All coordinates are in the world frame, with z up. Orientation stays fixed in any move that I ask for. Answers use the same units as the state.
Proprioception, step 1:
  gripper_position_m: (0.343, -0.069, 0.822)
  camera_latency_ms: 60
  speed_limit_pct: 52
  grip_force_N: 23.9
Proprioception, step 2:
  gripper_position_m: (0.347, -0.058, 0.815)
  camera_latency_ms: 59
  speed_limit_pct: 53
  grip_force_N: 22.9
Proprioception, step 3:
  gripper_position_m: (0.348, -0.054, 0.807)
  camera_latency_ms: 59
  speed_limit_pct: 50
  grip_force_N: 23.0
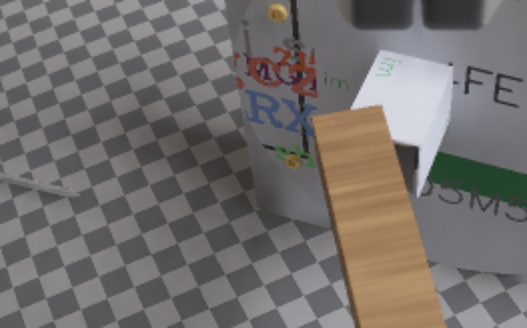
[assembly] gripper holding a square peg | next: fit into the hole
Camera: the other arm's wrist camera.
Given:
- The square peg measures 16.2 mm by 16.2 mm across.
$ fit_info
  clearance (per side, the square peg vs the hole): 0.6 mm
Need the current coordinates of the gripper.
(0.348, -0.054, 0.807)
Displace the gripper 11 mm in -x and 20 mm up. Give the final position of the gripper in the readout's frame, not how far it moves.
(0.337, -0.054, 0.827)
